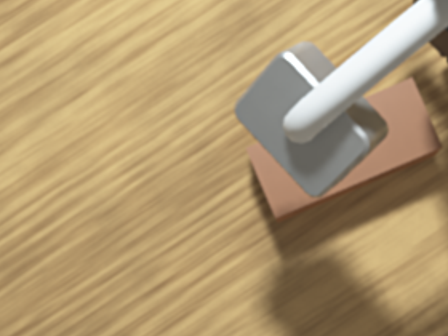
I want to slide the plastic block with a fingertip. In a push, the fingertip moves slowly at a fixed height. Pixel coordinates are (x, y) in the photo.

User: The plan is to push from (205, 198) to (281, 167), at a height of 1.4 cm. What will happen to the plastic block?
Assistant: It slides along with almost no turn.
